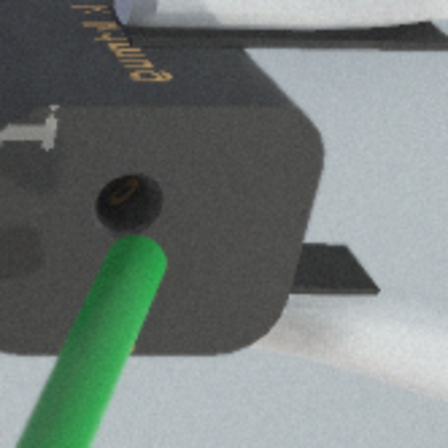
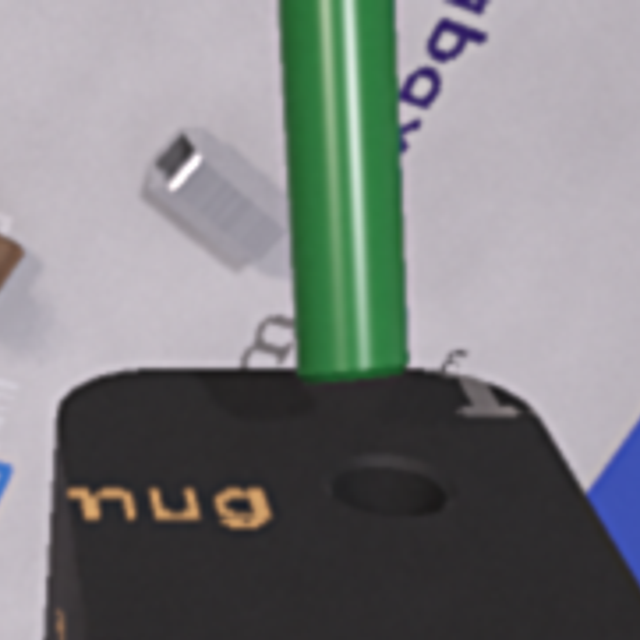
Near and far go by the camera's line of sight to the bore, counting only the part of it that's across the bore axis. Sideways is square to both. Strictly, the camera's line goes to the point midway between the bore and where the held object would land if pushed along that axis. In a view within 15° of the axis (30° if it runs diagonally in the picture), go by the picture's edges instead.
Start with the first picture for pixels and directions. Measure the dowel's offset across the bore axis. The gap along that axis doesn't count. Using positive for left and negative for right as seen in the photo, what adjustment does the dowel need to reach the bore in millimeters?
-1.5 mm

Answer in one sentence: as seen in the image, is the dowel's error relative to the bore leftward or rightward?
Its error is leftward.

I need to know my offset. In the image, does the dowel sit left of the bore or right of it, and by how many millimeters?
Left of it, 1.5 mm

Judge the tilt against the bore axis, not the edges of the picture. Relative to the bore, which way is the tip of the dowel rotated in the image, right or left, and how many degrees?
Right, 24 degrees

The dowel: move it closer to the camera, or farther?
Closer
